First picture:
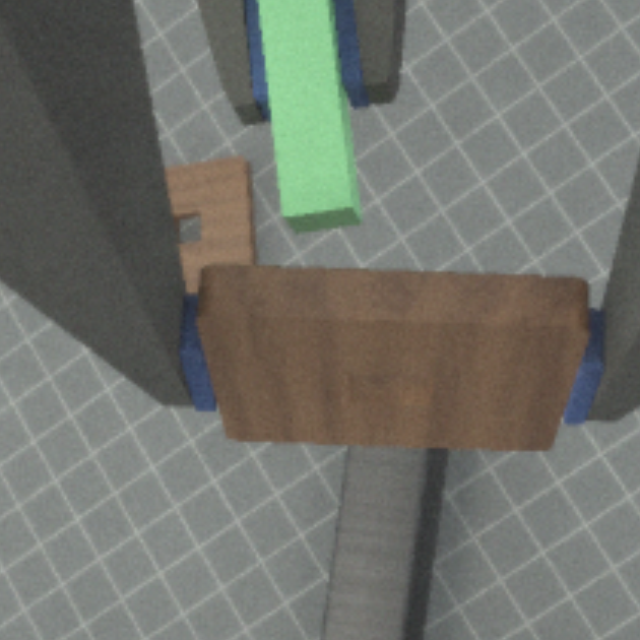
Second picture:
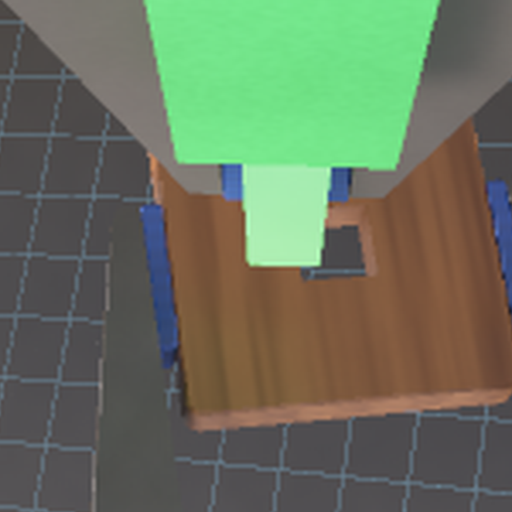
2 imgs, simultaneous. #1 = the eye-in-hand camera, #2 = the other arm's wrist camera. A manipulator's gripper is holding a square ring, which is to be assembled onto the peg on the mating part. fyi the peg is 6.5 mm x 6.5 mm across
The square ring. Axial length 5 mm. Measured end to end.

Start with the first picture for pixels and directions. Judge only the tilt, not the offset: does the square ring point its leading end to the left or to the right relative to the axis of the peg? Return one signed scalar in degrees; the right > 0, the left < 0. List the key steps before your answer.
Leading end at (392, 342)
10 mm back along its center line: (389, 443)
If it were straight, that would be at (405, 447)
The difference has a component of 16.0 px to the left
At about 10.85 px/mm, that's 16.0 / 10.85 = 1.5 mm
Its tail end leans asin(1.5 / 10) = 9° that way, so its leading end points to the right
Final answer: 9
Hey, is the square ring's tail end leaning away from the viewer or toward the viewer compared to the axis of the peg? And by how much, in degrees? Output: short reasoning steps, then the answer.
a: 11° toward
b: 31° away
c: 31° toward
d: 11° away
If it were straight, the square ring would be seen about 79° from end-on
It's seen about 68° from end-on
Its tail end leans 79 - 68 = 11° toward the viewer, so its leading end points away from the viewer
Final answer: a
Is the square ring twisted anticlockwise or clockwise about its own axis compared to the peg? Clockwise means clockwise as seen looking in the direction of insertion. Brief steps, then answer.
Across its leading end, its midline runs from (215, 336) to (569, 348)
Matched to the peg, that would run from (219, 346) to (570, 338)
So it's rolled about 9° clockwise
Final answer: Clockwise
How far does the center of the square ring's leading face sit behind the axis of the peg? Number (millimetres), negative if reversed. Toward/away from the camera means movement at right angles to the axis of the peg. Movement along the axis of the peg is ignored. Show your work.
The first picture: leading end at (392, 342), peg at (323, 220)
The second picture: leading end at (334, 242), peg at (284, 231)
Let g be the gap along the axis, d the offset away from the first picture's camera, and s the offset to the right in the first picture
s ≈ 5.1 mm
In the first picture it looks 11.9 mm out along the axis: 0.96 g + 0.27 d = 11.9
In the second picture it looks 1.0 mm out along the axis: 0.22 g - 0.97 d - 0.12 s = 1.0
Solving: g = 12.1 mm, d = 1.1 mm
Final answer: 1.1
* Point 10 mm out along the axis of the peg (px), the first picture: (335, 324)
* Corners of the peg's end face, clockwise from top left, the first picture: (282, 217), (352, 206), (362, 224), (296, 234)
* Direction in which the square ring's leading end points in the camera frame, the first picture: [0.03, -0.95, 0.31]
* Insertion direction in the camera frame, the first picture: [-0.12, -0.99, 0.12]
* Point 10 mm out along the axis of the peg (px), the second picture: (284, 254)
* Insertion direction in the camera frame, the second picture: [0.02, -0.20, -0.98]
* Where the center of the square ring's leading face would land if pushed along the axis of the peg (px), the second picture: (338, 214)
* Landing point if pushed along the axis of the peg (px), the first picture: (377, 217)
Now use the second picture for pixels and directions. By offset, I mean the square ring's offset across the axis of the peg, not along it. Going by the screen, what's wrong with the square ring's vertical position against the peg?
It's high
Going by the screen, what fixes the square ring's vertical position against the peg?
Bring it lower
